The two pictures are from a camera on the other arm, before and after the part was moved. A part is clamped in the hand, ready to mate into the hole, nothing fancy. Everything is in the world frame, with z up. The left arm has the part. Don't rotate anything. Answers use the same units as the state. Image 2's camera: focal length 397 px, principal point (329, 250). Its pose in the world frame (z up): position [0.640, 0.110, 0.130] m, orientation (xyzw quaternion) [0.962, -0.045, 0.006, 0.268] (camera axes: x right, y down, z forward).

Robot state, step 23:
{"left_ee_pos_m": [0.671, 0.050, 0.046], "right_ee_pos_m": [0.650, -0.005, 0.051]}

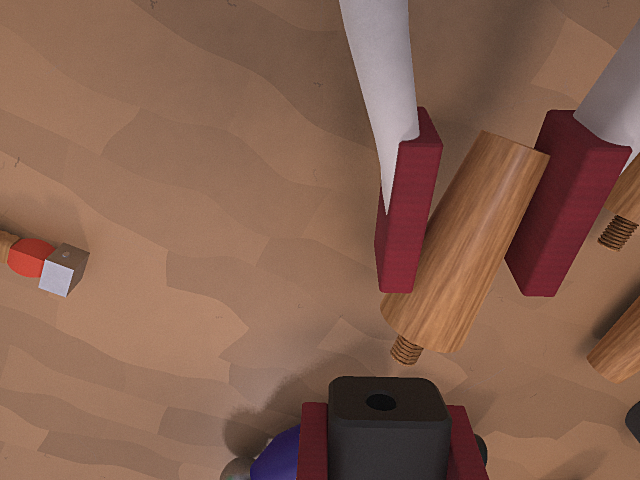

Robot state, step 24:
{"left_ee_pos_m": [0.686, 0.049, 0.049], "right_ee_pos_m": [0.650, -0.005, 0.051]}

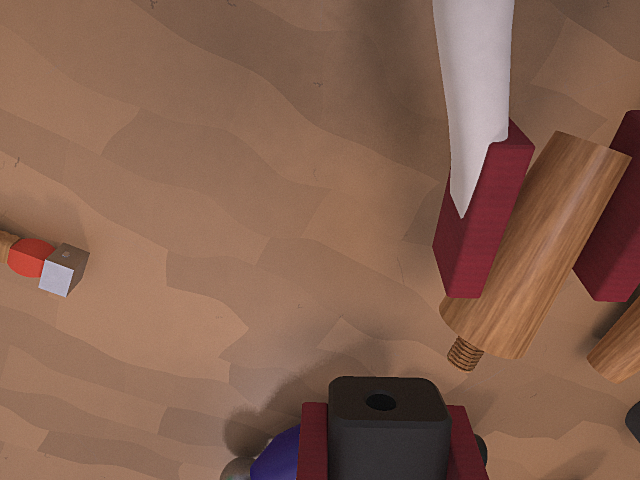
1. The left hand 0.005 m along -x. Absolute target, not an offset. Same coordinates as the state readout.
[0.681, 0.049, 0.049]
